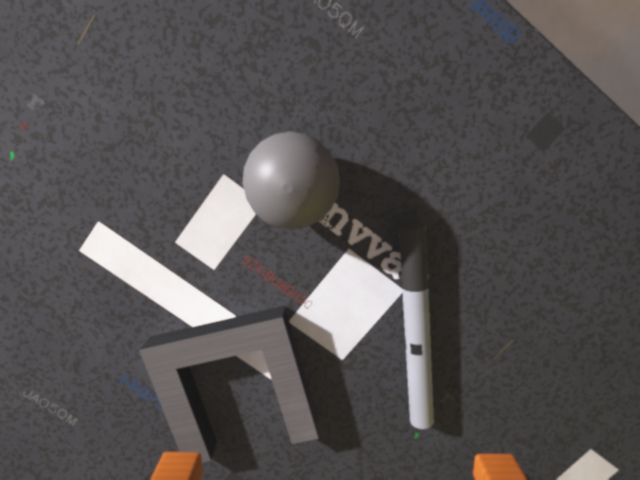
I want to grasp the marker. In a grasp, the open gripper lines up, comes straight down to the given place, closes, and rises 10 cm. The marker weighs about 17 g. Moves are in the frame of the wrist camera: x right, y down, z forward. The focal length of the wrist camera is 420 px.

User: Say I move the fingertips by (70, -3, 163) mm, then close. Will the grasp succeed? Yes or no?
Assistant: Yes

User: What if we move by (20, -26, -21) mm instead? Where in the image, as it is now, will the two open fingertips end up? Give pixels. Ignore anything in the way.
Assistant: (268, 393) and (603, 395)

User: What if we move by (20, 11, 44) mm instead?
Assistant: (289, 429) and (484, 430)
